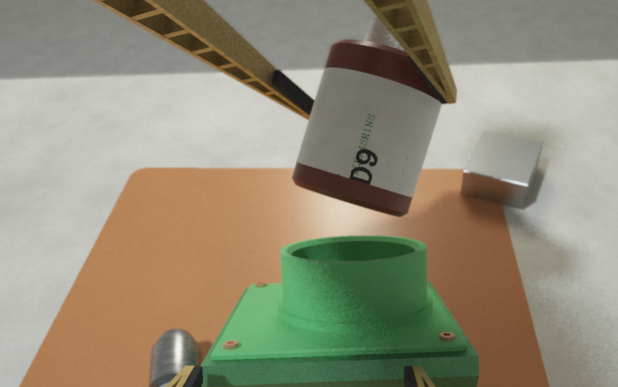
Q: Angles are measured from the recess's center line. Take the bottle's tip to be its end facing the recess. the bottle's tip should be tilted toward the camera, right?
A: no
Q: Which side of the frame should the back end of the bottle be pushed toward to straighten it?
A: Left
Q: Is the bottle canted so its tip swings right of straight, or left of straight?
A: Left
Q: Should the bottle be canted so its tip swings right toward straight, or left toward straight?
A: Right
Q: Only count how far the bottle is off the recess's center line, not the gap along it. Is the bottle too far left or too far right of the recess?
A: left
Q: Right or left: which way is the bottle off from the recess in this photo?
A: It's off to the left.
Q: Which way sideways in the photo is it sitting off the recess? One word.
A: left
